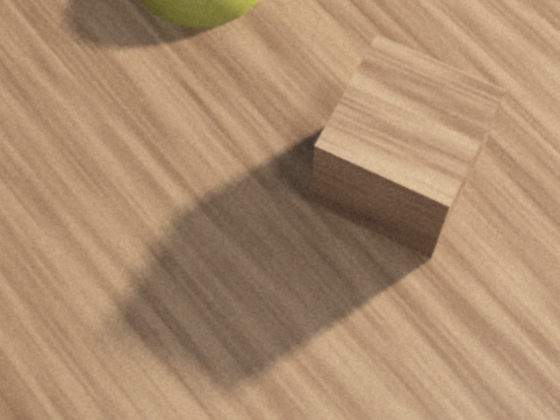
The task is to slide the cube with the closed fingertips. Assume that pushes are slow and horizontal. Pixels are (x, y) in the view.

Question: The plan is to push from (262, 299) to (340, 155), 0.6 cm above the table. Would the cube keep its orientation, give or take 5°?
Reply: No.
